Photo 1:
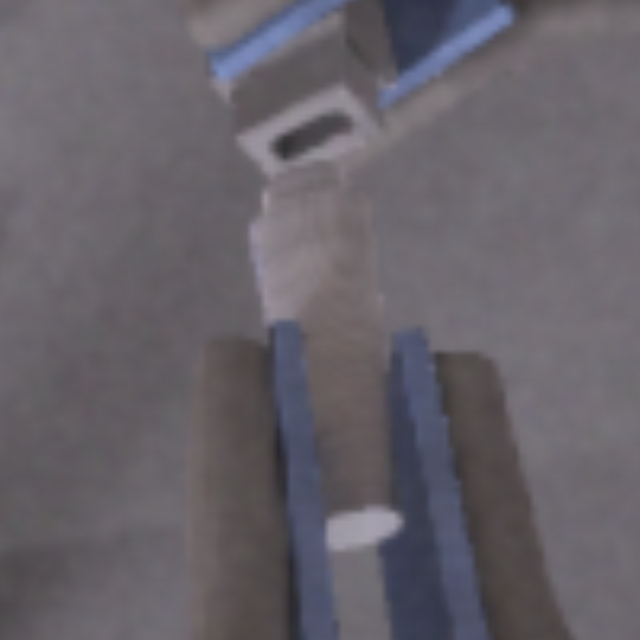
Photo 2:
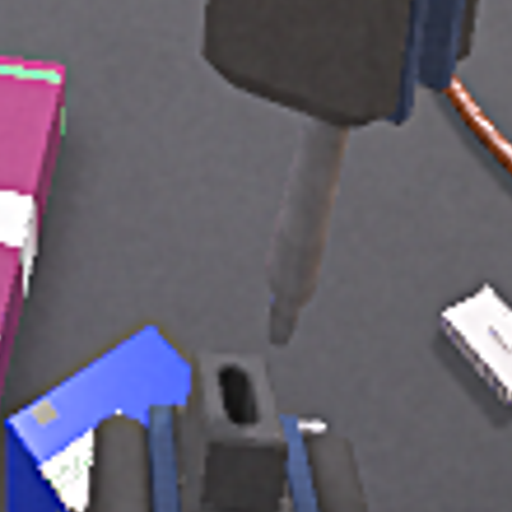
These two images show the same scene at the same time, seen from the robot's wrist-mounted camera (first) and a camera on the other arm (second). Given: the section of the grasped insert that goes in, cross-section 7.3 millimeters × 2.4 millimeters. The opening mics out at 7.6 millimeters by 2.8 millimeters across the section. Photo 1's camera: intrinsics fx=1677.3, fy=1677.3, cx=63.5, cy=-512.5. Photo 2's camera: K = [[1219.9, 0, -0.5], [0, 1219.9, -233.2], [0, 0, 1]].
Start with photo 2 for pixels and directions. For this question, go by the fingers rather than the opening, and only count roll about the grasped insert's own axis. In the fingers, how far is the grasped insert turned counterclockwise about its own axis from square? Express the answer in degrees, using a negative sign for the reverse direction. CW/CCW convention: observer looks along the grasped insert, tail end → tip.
23.1

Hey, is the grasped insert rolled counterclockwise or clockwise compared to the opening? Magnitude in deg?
Clockwise, 15.0°

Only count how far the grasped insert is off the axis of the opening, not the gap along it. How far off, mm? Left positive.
-3 mm

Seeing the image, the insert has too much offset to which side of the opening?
The right

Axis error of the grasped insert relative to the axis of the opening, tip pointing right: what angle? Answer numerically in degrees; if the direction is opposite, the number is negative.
-5.3

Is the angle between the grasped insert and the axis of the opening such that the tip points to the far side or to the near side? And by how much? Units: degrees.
Far side, 1.5°
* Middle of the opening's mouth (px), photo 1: [311, 137]
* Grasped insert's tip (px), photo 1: [302, 173]
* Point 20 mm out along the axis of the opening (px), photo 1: [338, 322]
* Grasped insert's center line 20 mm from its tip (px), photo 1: [329, 353]
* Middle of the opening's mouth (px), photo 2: [238, 393]
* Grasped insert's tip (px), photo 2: [278, 327]
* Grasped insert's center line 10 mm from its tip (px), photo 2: [302, 227]
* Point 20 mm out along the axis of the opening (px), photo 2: [262, 186]
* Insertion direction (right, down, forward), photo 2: [-0.07, 0.98, 0.18]
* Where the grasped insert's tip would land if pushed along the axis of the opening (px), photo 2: [270, 397]
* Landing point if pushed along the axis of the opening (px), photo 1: [294, 115]

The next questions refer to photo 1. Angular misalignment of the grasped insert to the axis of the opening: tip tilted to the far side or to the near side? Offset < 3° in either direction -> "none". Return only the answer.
Far side

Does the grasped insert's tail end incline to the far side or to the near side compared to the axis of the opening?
Near side
